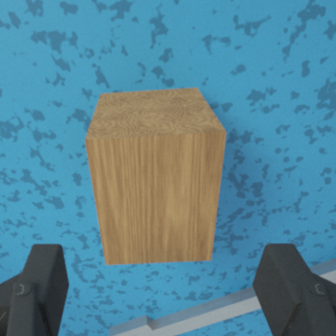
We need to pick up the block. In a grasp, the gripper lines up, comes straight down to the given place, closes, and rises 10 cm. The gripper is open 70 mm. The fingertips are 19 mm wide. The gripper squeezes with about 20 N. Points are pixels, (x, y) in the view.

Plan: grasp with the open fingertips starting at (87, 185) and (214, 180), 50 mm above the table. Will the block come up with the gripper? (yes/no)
yes
